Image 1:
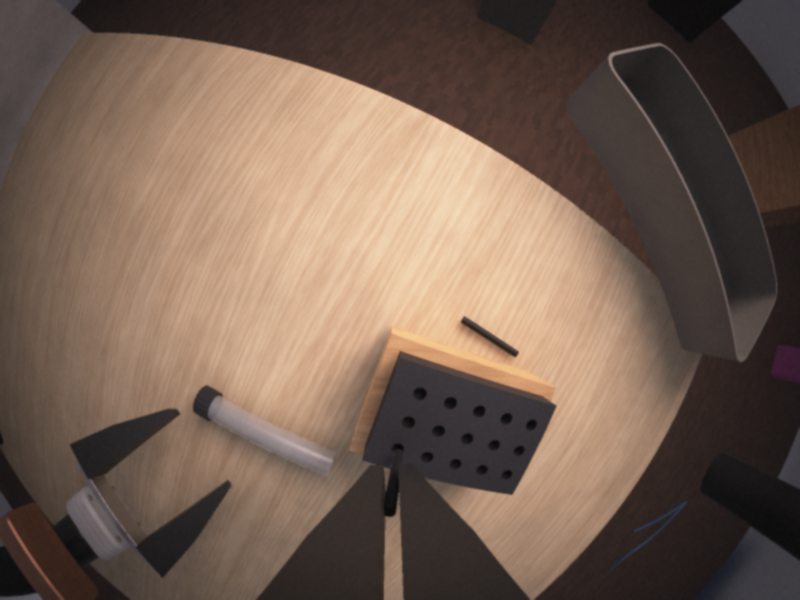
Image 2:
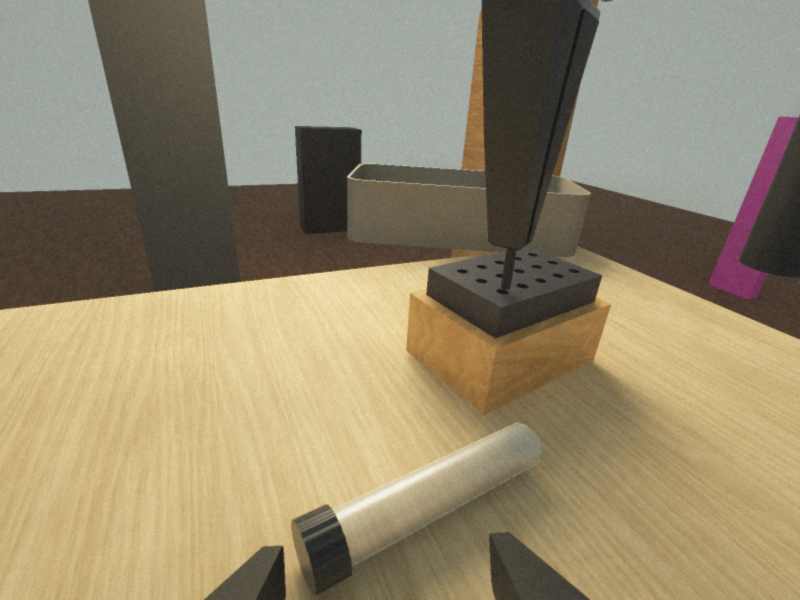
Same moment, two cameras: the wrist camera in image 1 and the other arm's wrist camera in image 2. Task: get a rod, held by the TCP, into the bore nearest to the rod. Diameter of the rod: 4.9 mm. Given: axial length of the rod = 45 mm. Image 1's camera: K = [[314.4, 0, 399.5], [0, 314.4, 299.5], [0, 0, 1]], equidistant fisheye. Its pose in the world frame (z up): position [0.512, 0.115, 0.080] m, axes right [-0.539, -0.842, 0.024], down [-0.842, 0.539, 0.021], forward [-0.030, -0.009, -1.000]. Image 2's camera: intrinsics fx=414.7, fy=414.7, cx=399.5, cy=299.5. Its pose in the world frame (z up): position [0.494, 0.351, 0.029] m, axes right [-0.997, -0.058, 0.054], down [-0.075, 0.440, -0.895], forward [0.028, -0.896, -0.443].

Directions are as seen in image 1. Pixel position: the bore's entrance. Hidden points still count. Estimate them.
(397, 449)
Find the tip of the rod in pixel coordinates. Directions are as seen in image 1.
(398, 453)
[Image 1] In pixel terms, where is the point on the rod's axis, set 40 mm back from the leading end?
(390, 504)
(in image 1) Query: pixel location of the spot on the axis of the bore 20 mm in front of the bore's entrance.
(398, 470)
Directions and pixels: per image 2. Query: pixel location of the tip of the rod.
(505, 287)
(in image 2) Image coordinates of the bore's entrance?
(502, 291)
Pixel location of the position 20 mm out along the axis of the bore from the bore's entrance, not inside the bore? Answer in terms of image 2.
(509, 255)
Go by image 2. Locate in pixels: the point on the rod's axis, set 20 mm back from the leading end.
(511, 251)
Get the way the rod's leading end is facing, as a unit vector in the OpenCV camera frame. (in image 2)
[-0.01, 0.86, 0.51]
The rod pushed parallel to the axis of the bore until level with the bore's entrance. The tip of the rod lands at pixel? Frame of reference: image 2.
(504, 292)
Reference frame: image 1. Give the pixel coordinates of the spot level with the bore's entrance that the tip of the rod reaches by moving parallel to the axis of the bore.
(398, 451)
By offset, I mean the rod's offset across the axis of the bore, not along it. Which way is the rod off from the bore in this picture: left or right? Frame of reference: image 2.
right
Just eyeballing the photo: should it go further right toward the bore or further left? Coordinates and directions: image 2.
It should go further left.
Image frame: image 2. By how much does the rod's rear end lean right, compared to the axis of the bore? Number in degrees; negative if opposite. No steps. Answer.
-1.3
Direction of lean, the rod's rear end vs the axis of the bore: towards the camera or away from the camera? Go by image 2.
Towards
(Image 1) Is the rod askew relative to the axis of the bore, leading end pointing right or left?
Right
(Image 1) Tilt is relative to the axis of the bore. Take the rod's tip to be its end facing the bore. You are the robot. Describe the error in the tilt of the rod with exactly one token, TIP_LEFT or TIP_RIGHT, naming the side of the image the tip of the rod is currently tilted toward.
TIP_RIGHT
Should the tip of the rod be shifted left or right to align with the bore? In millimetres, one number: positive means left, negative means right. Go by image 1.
0
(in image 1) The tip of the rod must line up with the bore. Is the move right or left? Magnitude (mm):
0 mm
